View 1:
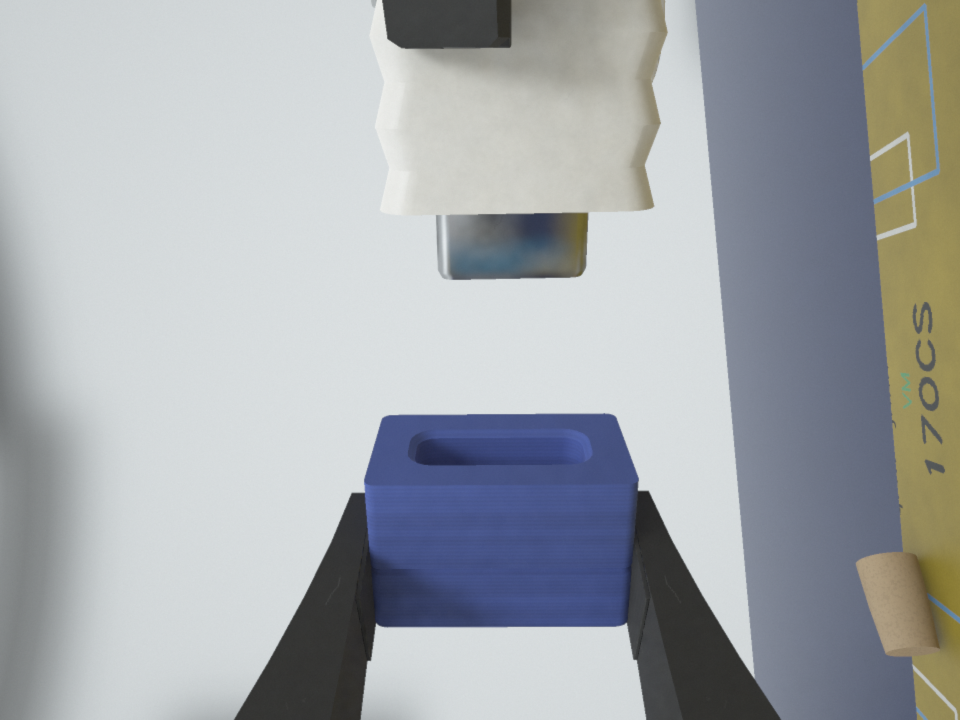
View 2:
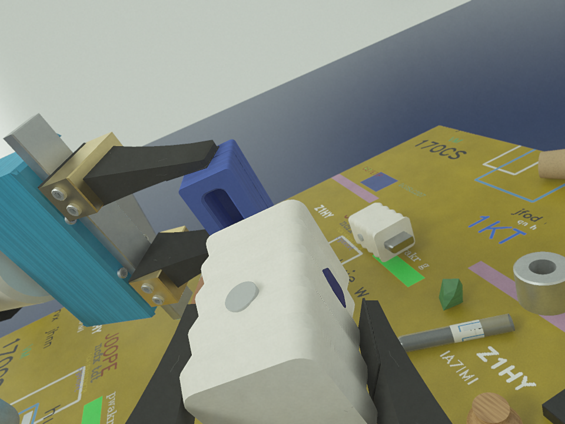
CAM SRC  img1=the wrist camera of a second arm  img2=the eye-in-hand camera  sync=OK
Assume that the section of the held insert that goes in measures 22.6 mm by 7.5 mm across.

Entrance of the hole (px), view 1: [499, 446]
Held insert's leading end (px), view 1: [511, 272]
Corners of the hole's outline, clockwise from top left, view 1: [418, 432], [580, 431], [588, 460], [412, 462]
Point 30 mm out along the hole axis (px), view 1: [499, 235]
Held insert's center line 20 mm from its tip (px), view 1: [511, 137]
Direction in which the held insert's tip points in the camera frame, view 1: [0.01, 0.93, 0.37]
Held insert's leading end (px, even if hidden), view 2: [279, 237]
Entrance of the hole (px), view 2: [228, 217]
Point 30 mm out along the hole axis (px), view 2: [220, 275]
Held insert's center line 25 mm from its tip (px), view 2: [281, 295]
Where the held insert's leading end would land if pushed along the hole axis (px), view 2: [278, 202]
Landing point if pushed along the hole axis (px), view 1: [510, 390]
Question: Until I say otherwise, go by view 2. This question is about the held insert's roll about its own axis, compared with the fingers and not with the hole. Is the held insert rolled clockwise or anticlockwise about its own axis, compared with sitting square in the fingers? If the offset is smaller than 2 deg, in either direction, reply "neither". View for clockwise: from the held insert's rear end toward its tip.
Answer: Anticlockwise
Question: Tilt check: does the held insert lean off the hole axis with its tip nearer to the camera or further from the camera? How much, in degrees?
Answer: 0 deg
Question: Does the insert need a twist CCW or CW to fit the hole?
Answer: It needs a 2° twist CW.
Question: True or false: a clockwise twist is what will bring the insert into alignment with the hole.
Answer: True
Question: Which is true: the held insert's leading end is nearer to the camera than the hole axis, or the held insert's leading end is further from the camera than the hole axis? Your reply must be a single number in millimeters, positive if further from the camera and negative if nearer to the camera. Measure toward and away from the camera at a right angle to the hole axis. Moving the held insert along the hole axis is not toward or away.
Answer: -7.9
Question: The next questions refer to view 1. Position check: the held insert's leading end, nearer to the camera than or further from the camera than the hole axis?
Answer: Further
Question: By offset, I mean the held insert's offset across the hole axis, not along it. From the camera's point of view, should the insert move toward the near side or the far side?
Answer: Toward the near side.
